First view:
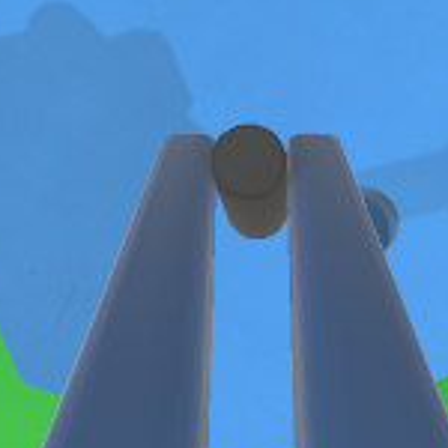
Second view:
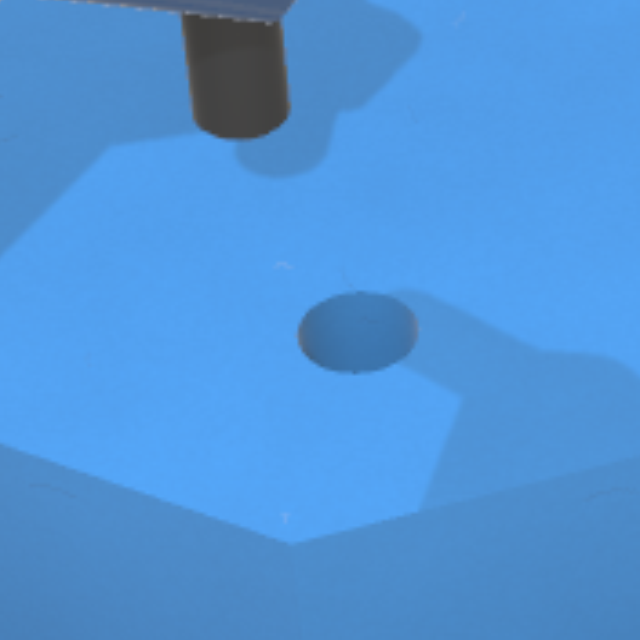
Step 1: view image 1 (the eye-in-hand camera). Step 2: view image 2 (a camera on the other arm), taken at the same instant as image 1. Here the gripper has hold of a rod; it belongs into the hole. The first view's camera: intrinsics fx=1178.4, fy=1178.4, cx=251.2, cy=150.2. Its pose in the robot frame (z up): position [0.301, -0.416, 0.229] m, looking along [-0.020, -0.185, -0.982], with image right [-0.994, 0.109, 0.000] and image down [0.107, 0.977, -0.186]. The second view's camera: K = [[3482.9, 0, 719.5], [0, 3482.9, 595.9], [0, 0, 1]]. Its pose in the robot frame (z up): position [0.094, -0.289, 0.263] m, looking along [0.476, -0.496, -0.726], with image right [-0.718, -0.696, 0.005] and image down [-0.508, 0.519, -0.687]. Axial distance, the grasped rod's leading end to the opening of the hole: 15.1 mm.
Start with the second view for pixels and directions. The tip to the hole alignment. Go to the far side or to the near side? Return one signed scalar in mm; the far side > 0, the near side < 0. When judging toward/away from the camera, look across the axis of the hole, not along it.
-14
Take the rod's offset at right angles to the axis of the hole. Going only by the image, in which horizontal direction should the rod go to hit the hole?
Rightward
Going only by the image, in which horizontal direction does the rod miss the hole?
Leftward
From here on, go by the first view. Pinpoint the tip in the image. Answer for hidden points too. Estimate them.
(257, 208)
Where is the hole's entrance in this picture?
(362, 222)
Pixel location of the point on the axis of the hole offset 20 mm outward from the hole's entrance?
(376, 204)
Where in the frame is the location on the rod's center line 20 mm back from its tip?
(252, 182)
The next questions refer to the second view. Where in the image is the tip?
(241, 114)
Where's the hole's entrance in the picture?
(358, 332)
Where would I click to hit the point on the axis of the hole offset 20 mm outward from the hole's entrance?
(341, 161)
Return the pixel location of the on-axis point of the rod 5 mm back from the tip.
(236, 69)
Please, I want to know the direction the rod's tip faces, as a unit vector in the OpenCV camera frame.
[-0.01, 0.72, 0.69]
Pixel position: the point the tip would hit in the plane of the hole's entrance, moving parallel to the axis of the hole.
(257, 241)
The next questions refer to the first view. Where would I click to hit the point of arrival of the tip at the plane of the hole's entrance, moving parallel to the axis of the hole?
(256, 222)
